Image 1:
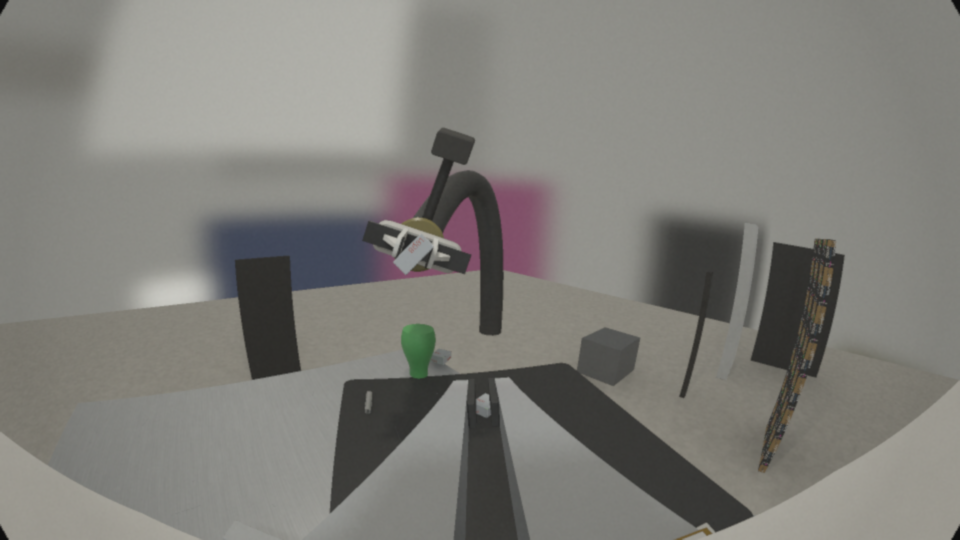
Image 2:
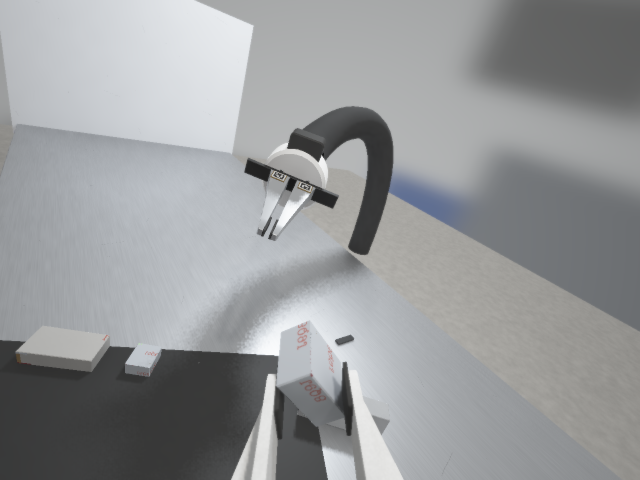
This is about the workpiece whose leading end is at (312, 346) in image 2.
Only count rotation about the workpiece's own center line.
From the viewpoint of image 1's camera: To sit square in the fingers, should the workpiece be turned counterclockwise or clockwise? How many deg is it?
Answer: counterclockwise, 26.6°
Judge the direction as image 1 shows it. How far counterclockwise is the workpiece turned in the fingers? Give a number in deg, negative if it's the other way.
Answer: -26.6
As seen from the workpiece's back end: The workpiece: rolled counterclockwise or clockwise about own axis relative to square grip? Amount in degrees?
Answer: counterclockwise, 26.6°
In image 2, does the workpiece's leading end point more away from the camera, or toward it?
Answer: away
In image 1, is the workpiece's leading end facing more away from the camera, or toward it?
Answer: toward
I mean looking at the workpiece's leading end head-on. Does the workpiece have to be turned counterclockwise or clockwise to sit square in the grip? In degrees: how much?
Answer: counterclockwise, 26.6°
